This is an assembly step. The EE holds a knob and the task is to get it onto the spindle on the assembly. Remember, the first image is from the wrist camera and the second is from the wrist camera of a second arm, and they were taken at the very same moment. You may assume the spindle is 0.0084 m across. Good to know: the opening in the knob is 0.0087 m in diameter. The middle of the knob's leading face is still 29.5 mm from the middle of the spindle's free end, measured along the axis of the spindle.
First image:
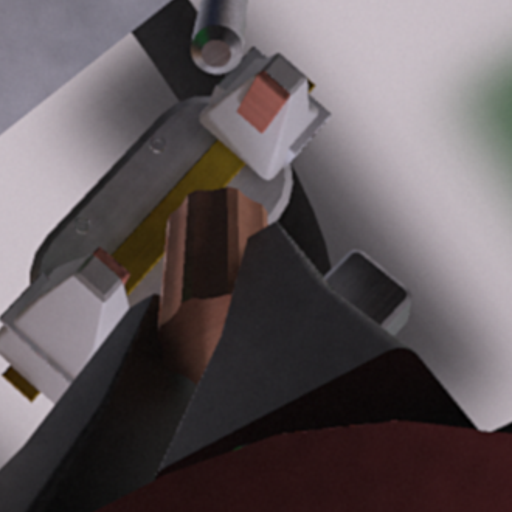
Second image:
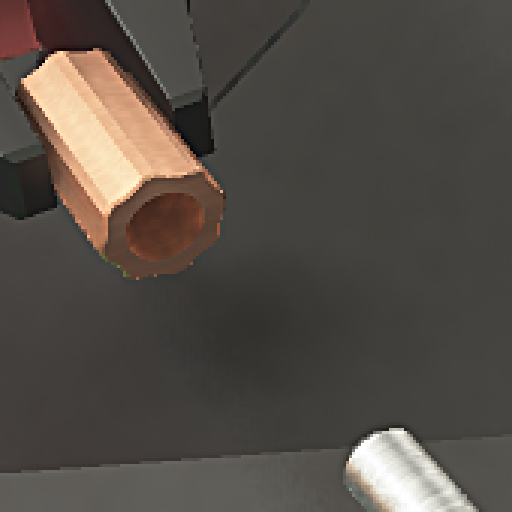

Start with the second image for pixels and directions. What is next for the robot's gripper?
Swing the knob's tail end 3° to the left, pivoting on its leading end. Move the knob 1.0 mm to the right and 13.6 mm away from the viewer. Then guide it straight on.

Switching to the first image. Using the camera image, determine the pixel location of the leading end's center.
(219, 229)

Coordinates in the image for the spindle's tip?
(216, 54)

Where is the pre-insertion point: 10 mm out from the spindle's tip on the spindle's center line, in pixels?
(212, 80)

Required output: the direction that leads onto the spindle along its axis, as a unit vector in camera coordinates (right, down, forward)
[0.06, -0.50, 0.86]

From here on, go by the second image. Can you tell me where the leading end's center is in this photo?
(165, 226)

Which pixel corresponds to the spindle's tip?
(370, 450)

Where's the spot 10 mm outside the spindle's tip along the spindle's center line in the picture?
(320, 393)

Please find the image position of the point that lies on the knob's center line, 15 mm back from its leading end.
(106, 147)

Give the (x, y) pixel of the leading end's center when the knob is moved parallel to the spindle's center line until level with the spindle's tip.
(307, 392)

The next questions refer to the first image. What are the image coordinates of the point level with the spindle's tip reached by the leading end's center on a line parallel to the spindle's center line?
(230, 130)
